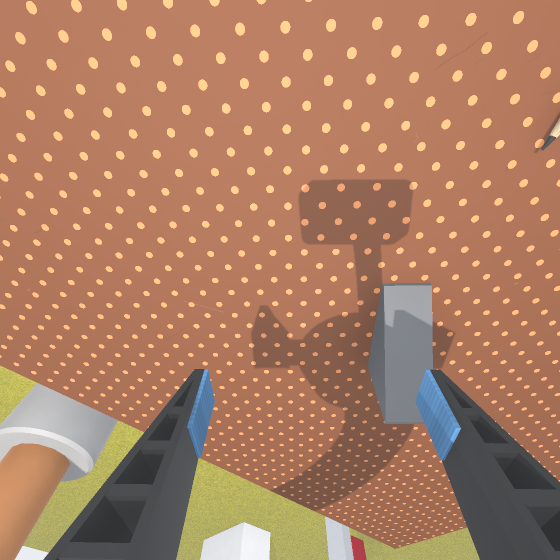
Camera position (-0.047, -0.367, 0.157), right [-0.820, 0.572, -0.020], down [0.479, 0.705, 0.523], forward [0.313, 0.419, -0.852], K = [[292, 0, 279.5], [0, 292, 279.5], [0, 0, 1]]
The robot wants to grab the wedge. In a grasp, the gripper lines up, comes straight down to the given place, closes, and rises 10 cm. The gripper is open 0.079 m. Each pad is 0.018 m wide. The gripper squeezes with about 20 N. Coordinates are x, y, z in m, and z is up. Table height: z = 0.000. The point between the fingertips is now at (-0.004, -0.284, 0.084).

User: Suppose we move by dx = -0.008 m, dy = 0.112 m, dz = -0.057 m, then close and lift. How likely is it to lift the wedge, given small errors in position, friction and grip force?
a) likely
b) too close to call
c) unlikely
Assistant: b

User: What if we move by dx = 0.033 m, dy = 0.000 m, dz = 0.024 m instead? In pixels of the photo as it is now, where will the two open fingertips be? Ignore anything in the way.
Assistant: (127, 475) and (353, 477)

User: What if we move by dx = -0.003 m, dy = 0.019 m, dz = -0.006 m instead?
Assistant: (250, 395) and (439, 396)

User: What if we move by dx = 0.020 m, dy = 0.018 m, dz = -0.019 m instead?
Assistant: (214, 387) and (378, 387)

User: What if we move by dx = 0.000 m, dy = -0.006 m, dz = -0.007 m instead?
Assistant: (206, 362) and (407, 362)

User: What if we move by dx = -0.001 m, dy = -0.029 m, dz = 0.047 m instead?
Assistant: (69, 494) and (464, 499)

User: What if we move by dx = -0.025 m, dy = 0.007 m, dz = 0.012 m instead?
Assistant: (274, 400) and (517, 401)

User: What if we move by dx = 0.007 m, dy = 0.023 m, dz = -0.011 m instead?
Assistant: (238, 397) and (412, 398)
